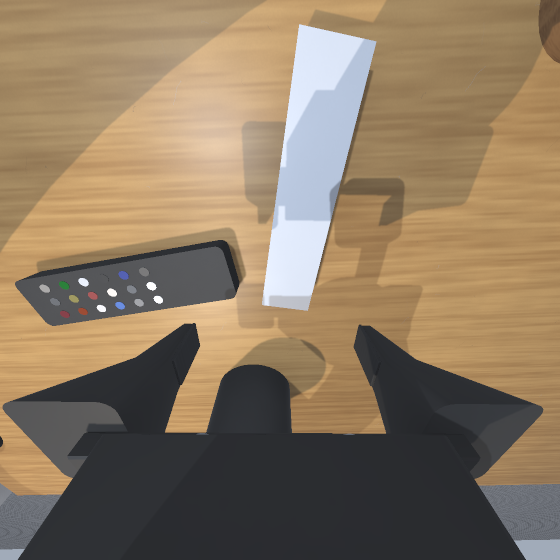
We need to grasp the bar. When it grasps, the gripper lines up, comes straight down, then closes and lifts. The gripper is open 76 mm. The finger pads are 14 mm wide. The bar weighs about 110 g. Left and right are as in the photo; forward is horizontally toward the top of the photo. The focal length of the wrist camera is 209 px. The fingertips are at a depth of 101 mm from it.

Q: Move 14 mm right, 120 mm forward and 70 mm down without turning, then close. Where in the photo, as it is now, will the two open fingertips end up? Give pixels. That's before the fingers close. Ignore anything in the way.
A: (231, 64) and (376, 68)

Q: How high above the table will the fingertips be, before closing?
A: 8 mm

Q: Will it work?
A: Yes.

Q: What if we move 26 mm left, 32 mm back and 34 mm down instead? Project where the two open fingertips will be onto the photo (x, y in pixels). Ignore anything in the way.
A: (185, 336) and (294, 337)

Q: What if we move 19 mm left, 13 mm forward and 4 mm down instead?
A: (156, 306) and (317, 308)

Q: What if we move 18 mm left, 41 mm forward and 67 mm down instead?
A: (195, 220) and (306, 221)

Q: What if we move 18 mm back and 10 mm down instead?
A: (210, 347) and (344, 348)

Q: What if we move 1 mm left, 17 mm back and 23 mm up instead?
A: (183, 403) and (364, 404)

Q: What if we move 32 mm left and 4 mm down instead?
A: (137, 328) and (289, 330)

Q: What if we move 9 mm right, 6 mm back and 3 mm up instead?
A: (217, 347) and (374, 349)
